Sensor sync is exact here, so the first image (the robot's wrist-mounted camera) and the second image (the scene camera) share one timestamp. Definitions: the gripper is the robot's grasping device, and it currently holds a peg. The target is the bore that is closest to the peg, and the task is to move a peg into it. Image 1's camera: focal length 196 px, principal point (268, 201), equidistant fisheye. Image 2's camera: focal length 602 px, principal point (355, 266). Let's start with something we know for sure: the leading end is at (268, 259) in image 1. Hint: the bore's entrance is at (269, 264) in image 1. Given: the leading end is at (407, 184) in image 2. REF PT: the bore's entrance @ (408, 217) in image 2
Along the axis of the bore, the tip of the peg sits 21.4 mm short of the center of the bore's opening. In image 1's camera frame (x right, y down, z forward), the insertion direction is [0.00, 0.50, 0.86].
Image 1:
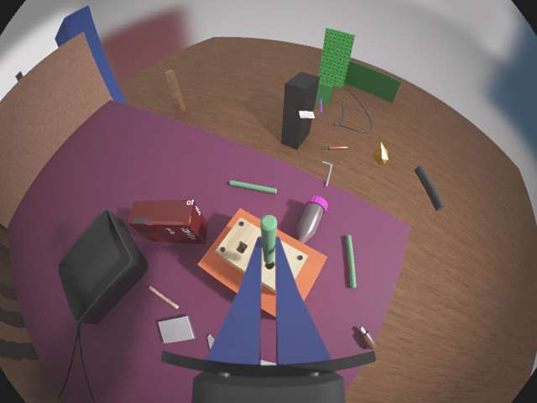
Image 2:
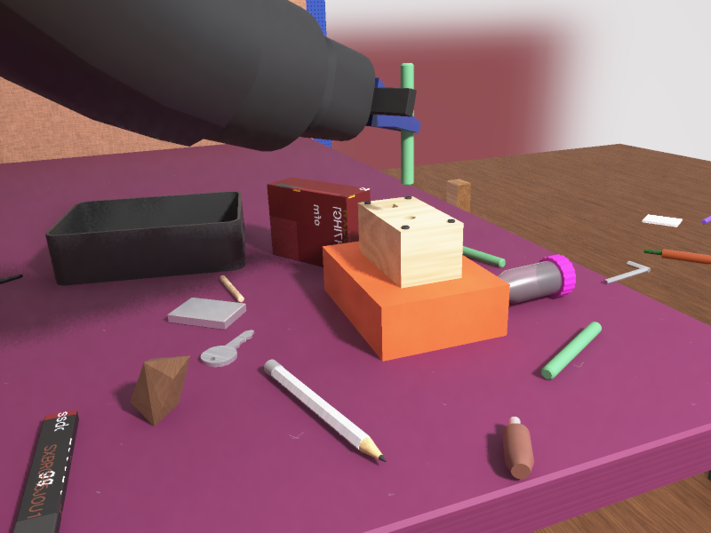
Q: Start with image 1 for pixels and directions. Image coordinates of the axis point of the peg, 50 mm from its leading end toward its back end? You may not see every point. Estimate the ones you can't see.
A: (268, 238)

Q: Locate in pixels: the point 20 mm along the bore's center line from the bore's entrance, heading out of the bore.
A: (269, 259)

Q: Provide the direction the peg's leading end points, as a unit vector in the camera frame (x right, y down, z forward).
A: [0.00, 0.50, 0.86]

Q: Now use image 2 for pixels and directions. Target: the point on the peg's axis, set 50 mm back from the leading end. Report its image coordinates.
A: (407, 103)

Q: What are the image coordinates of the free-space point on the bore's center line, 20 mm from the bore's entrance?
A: (408, 187)

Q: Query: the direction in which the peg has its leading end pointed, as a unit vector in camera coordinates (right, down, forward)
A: [0.03, 0.93, 0.35]

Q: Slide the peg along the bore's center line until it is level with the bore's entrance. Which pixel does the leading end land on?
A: (407, 217)

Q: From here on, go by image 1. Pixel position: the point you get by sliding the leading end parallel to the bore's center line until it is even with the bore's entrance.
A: (268, 264)
